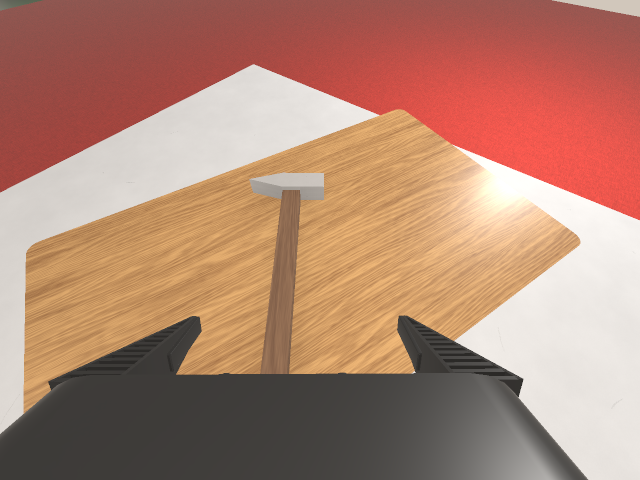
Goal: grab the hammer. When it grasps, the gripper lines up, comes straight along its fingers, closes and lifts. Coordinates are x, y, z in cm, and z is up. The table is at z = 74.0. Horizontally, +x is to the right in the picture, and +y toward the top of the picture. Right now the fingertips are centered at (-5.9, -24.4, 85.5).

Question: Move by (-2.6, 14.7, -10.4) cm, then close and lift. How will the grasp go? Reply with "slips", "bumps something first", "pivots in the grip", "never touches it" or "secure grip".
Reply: secure grip
